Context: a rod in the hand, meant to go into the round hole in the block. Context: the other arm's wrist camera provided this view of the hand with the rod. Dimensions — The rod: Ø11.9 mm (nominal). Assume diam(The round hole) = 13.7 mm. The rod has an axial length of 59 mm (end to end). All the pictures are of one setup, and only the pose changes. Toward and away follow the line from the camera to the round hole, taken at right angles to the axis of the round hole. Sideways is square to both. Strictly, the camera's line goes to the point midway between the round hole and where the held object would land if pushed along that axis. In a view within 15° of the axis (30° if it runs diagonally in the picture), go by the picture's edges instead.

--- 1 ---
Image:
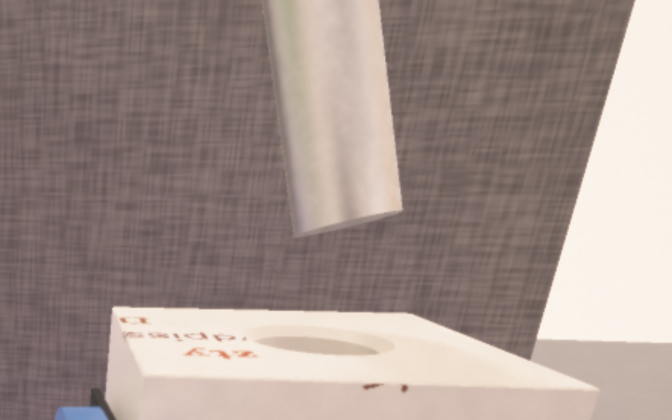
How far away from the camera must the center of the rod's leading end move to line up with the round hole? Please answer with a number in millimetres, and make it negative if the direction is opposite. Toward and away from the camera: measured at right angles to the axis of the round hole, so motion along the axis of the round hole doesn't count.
-12.2
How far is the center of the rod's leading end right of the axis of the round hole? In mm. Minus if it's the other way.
0.9
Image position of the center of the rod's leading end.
x=346, y=224

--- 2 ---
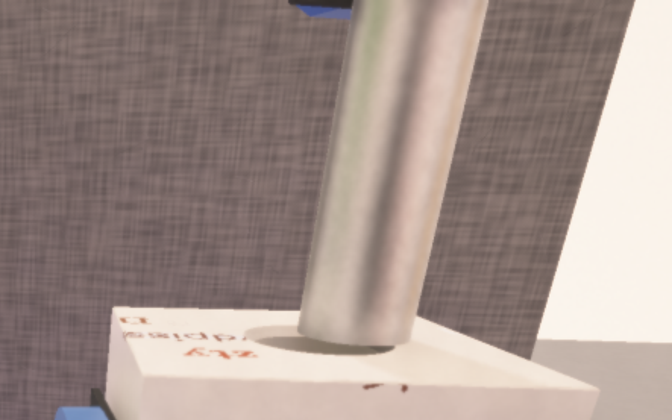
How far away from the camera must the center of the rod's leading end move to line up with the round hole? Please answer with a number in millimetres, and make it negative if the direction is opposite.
-3.6
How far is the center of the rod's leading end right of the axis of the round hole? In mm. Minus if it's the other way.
3.6
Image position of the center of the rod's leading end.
x=351, y=334

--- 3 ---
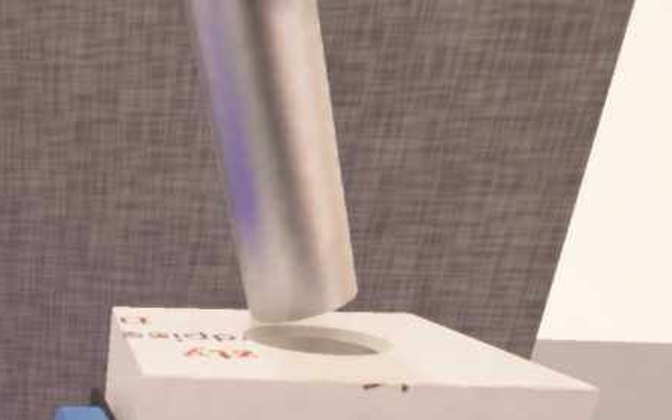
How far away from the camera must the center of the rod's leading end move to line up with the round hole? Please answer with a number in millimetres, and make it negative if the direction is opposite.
-4.9
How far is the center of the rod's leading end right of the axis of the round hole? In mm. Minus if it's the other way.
-2.3
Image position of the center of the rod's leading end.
x=301, y=301

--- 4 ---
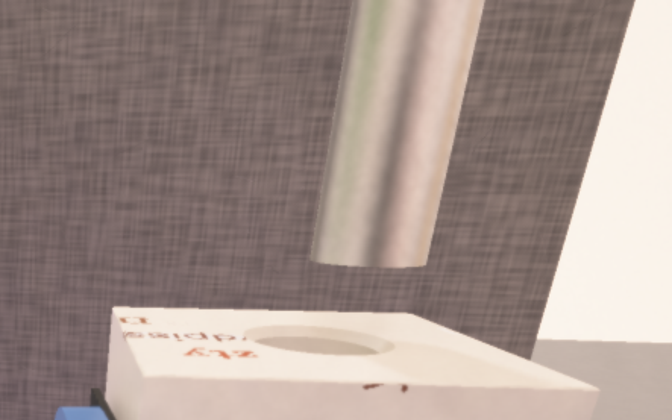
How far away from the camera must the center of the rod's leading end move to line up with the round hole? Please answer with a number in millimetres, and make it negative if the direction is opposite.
-5.5
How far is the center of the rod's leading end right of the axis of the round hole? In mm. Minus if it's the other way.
3.6
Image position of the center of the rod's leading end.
x=366, y=261

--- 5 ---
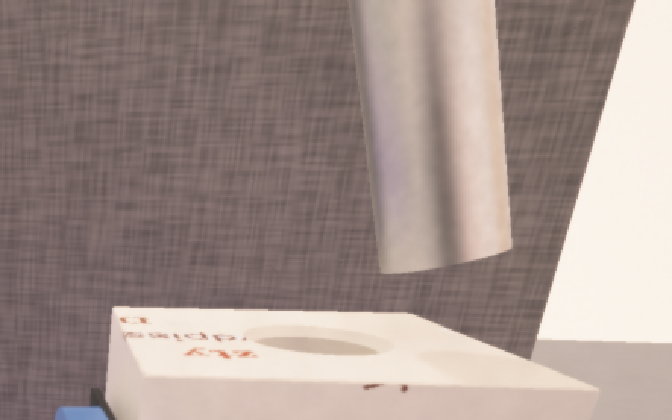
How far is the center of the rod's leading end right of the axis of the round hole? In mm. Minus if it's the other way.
10.7
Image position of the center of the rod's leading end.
x=443, y=259

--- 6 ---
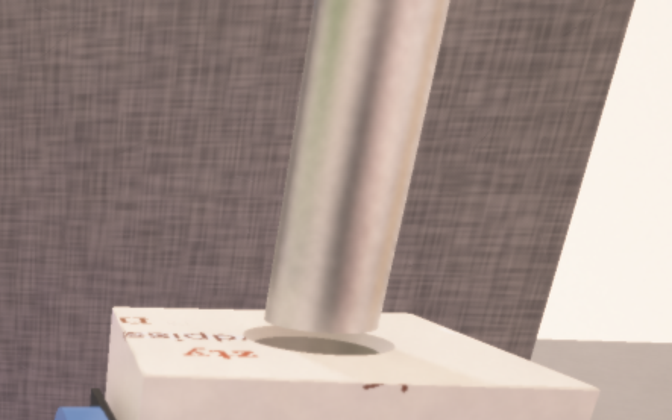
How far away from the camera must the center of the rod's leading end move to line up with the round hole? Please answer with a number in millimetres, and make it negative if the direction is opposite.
0.0
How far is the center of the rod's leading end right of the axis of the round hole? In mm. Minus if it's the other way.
0.0
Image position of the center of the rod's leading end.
x=319, y=322

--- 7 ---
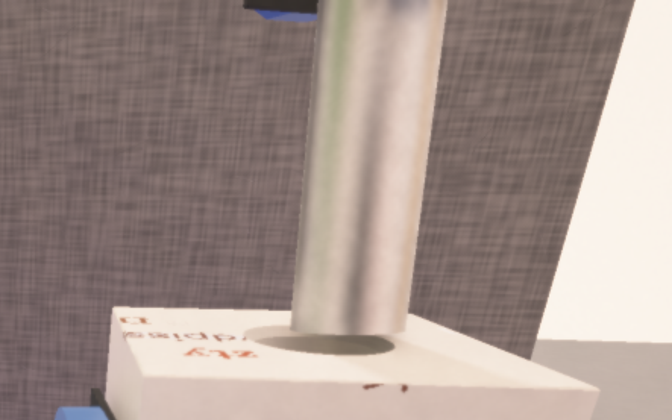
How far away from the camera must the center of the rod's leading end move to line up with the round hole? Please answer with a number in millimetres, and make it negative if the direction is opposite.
-2.2
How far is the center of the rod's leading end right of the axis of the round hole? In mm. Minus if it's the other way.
2.9
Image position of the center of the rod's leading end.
x=345, y=330

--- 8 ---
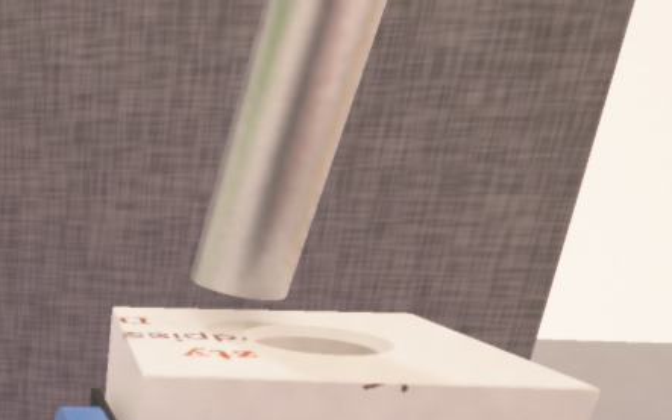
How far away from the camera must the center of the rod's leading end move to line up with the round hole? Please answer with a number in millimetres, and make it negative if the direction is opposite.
-7.3
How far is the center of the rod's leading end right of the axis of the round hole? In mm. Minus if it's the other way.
-9.8
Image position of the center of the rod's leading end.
x=237, y=285
